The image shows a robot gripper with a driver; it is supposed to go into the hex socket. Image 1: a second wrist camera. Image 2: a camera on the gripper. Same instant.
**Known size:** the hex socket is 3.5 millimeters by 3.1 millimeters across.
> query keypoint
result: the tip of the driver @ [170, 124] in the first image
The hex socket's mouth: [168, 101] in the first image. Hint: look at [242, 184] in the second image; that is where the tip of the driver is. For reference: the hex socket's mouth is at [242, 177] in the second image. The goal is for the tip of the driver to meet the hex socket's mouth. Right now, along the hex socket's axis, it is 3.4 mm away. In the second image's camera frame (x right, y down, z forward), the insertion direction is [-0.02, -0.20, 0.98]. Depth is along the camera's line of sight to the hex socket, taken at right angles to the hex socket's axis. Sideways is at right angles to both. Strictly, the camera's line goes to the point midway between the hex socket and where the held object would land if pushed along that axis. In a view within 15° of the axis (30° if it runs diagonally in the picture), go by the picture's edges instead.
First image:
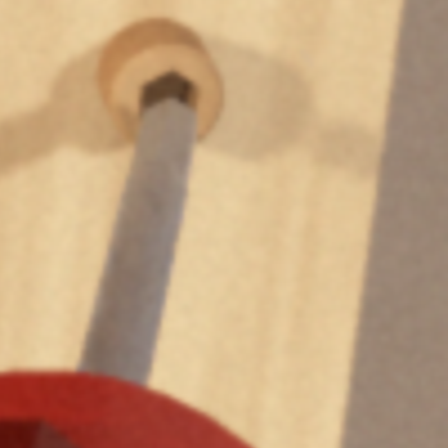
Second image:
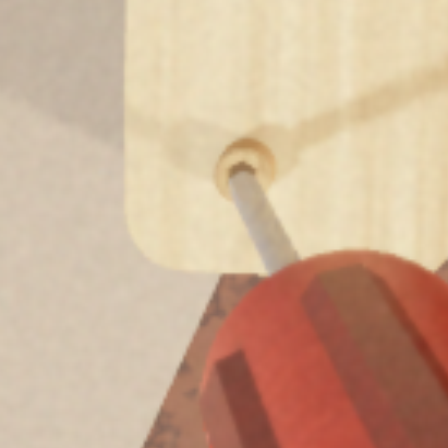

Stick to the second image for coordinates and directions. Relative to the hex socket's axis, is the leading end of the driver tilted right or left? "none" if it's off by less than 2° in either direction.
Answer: Left
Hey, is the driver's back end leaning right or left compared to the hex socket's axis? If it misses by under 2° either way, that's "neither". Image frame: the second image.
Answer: Right
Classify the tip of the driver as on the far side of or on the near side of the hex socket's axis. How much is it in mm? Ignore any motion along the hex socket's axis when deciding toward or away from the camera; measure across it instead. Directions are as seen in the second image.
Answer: Near side, 0.3 mm
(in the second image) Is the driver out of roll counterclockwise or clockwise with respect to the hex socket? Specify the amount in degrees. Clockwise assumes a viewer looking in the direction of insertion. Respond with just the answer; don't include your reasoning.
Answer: Counterclockwise, 4°
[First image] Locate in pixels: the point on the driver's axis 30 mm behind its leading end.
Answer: [119, 345]
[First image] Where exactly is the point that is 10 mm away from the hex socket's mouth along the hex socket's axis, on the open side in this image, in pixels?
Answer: [205, 170]
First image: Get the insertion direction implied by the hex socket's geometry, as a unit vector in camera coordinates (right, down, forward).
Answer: [-0.02, -0.42, 0.91]
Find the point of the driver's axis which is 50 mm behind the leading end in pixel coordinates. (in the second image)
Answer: [328, 352]
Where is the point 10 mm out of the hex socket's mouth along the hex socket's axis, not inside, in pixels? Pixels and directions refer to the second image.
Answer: [229, 201]
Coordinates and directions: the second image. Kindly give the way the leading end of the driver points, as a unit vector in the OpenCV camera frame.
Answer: [-0.27, -0.21, 0.94]
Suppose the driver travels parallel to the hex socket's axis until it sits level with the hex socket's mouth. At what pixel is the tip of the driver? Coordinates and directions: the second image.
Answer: [247, 176]
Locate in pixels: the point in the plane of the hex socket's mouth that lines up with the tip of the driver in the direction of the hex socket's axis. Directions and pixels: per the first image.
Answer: [159, 102]
